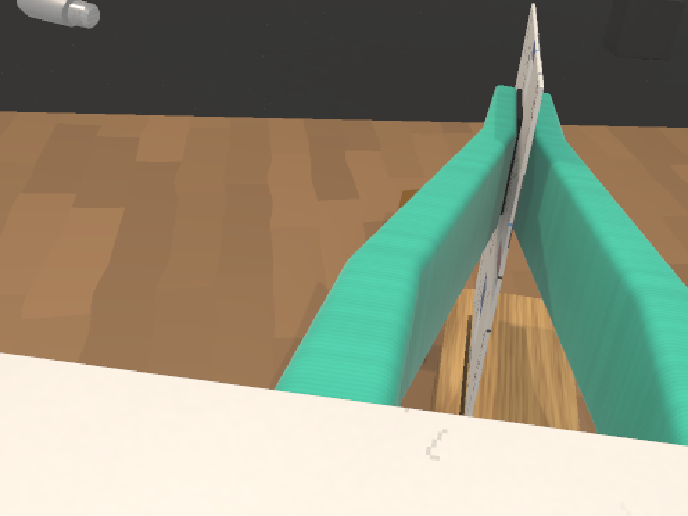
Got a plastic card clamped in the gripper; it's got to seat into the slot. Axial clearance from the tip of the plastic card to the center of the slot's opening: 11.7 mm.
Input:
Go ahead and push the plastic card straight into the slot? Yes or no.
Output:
Yes. It's lined up and straight, so guide it straight in.
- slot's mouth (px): (464, 383)
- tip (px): (472, 350)
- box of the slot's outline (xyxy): [454, 316, 472, 470]
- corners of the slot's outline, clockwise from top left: (468, 316), (472, 317), (459, 470), (454, 470)
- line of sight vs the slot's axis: 44.5 degrees
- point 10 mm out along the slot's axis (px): (470, 355)
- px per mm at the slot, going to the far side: 2.9
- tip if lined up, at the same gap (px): (471, 350)
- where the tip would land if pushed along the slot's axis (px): (465, 384)
